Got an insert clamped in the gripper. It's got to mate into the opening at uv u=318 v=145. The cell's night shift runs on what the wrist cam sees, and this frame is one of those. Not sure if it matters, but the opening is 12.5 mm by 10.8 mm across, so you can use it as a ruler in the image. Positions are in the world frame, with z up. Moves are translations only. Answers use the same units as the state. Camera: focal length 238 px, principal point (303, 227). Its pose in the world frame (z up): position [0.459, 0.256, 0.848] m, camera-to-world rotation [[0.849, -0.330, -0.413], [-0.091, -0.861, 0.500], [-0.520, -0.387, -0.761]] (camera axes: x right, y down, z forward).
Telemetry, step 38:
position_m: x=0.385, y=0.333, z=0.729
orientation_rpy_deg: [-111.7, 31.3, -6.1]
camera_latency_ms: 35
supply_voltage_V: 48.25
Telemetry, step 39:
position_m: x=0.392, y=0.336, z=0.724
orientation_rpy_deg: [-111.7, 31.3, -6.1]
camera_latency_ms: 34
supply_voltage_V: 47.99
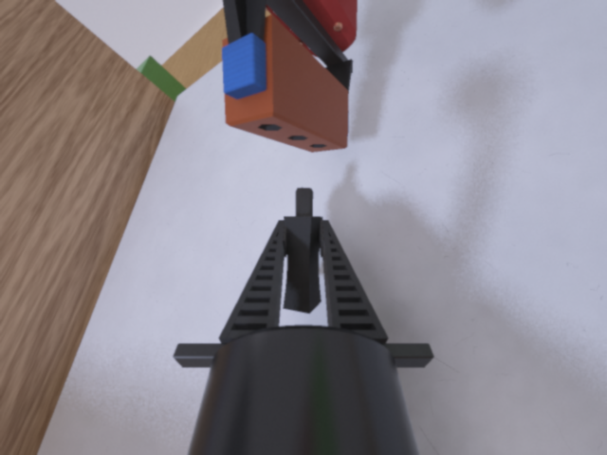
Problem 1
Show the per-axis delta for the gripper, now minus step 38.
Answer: x=0.007, y=0.003, z=-0.005
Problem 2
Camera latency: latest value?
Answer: 34 ms
